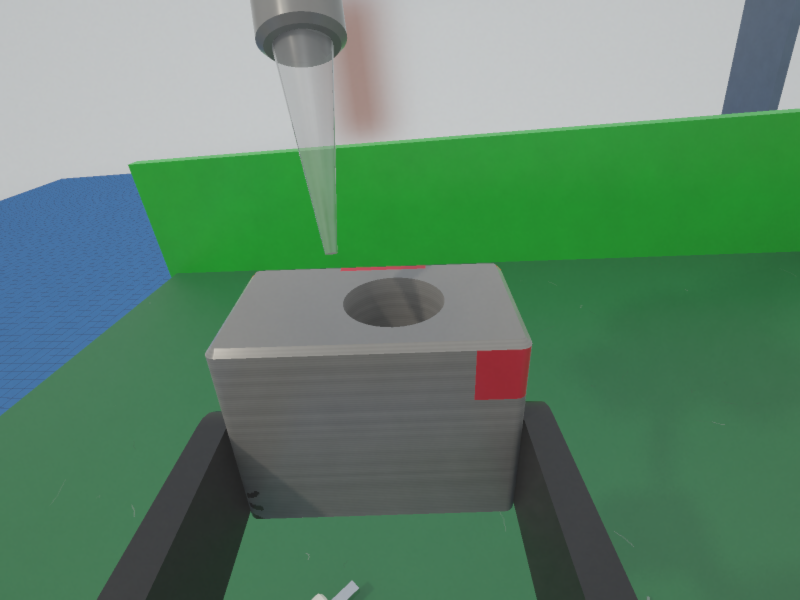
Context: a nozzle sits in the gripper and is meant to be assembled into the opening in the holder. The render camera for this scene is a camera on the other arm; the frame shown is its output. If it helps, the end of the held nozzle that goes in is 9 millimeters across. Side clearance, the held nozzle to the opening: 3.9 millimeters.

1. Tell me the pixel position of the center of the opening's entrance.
(393, 300)
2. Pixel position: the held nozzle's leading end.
(331, 253)
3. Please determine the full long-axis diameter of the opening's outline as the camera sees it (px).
102 px
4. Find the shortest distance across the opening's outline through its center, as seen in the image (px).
49 px
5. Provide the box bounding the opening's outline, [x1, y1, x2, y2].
[343, 277, 444, 327]
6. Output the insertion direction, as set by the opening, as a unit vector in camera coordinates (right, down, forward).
[0.03, 0.87, 0.49]
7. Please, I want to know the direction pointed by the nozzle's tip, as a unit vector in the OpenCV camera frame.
[0.14, 0.99, -0.02]
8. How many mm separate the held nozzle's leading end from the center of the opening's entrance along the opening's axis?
10.4 mm
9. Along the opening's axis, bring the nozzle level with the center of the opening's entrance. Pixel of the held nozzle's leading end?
(338, 313)
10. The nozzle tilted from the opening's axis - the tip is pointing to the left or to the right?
right
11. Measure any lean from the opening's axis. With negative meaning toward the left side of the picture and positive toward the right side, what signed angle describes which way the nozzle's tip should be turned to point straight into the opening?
-3°
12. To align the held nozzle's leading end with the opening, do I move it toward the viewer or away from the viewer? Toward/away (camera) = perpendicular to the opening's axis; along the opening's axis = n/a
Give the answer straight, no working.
away
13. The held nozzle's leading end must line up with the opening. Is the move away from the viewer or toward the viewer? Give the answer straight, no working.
away
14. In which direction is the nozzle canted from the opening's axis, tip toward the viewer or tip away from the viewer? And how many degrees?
toward, 31 degrees
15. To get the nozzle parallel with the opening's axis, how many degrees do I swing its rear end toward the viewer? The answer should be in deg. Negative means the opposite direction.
31
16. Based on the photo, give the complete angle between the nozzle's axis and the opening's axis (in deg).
31 degrees
